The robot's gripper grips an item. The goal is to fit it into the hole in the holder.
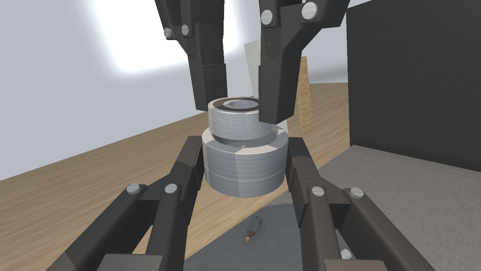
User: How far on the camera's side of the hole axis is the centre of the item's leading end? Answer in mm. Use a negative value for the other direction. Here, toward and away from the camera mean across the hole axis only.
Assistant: -2
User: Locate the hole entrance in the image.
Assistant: [245, 133]
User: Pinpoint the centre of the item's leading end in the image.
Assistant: [240, 127]
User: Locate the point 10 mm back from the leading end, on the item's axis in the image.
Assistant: [240, 109]
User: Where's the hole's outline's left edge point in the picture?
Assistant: [213, 133]
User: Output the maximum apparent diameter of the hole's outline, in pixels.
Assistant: 64
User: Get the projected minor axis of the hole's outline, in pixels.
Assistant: 25
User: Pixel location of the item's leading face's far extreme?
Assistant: [241, 117]
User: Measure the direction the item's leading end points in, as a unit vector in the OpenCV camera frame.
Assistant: [-0.01, 0.92, 0.39]
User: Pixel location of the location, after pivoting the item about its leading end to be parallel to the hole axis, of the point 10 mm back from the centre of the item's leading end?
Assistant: [240, 109]
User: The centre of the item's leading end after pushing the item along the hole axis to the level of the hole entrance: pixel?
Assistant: [240, 131]
